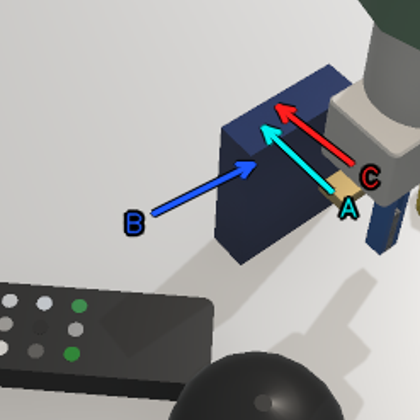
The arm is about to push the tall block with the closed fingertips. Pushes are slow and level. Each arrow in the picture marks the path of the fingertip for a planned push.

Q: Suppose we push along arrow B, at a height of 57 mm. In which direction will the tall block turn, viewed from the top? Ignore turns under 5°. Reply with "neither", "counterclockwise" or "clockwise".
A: neither
